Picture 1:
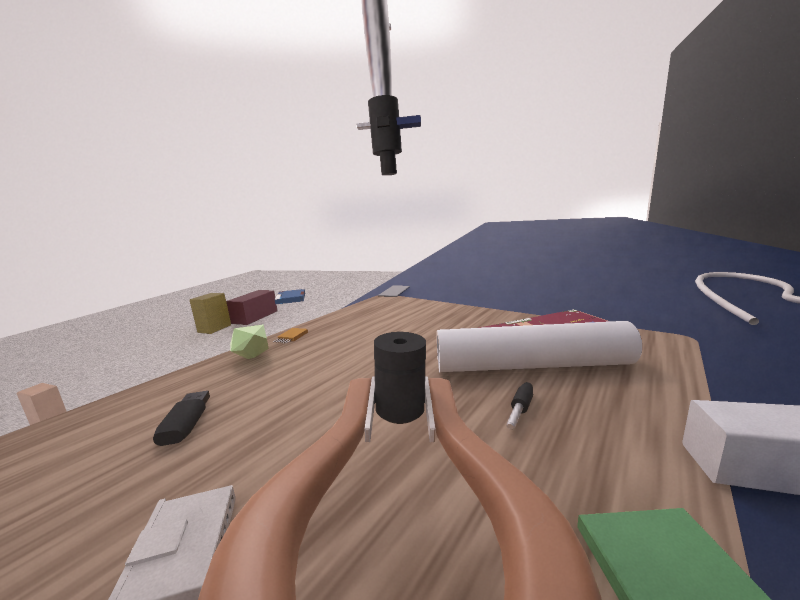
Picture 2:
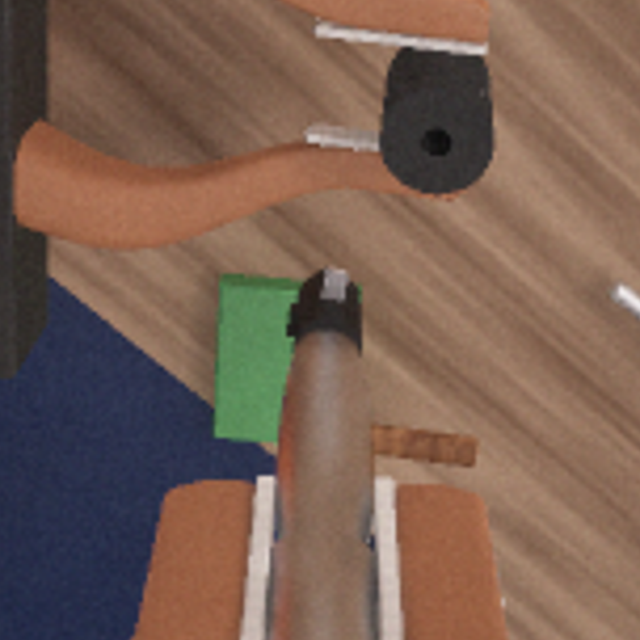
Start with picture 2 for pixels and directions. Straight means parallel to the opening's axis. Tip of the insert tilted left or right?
Left
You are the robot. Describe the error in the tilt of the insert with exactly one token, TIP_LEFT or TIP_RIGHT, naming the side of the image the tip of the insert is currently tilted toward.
TIP_LEFT
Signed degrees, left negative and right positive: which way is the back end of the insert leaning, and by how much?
+4°
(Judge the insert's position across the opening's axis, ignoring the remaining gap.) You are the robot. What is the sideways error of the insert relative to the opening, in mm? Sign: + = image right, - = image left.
-11 mm
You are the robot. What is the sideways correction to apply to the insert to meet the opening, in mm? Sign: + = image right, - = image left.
+11 mm
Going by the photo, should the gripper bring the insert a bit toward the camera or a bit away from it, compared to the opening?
A bit away from the camera, 3 mm.
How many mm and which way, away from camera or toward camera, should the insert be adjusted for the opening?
3 mm away from the camera.
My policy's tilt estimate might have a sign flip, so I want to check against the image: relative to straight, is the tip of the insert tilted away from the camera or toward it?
The tip is tilted away from the camera.
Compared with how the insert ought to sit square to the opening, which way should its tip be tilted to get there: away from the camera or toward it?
Toward it
